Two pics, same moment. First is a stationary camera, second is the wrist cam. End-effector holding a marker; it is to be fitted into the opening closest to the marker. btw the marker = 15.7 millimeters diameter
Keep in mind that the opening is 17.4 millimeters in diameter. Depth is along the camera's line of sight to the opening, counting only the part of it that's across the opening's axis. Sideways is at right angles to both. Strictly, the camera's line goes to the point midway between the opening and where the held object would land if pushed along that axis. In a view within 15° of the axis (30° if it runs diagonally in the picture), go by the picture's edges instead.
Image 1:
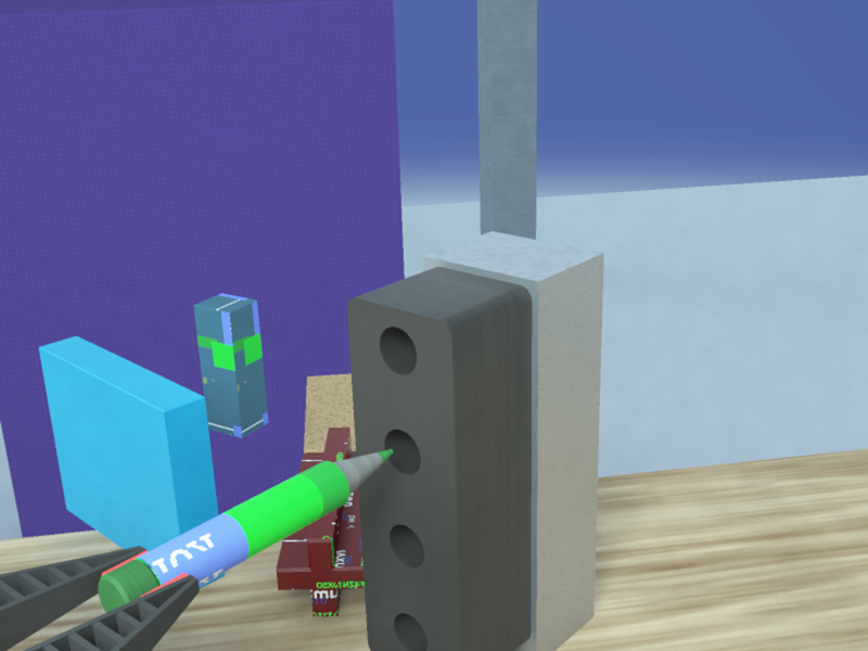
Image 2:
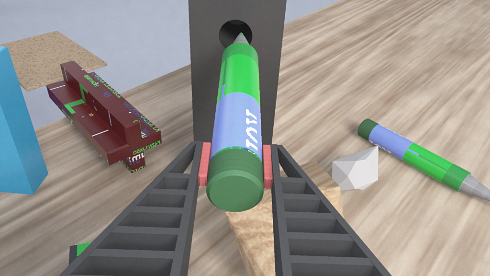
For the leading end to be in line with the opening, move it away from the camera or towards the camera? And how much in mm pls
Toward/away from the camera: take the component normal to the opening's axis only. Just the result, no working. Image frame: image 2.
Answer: Away, 4.7 mm
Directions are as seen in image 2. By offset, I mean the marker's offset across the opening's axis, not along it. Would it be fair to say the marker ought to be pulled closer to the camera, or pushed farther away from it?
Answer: pushed
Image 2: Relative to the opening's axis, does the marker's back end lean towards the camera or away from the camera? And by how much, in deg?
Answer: 0°
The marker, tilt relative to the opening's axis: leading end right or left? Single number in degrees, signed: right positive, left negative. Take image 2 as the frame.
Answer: 0
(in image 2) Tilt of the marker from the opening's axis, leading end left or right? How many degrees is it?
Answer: 0°
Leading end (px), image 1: (391, 451)
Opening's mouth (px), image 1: (402, 452)
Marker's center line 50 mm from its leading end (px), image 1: (283, 510)
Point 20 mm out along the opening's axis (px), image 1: (363, 473)
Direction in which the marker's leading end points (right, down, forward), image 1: [0.65, -0.28, 0.70]
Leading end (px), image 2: (241, 34)
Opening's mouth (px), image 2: (235, 36)
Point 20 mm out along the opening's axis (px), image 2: (234, 52)
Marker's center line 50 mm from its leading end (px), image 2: (239, 83)
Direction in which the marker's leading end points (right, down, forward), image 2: [0.01, -0.59, 0.81]
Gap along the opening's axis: 8.5 mm
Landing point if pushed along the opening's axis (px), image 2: (241, 27)
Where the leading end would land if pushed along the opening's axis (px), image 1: (407, 442)
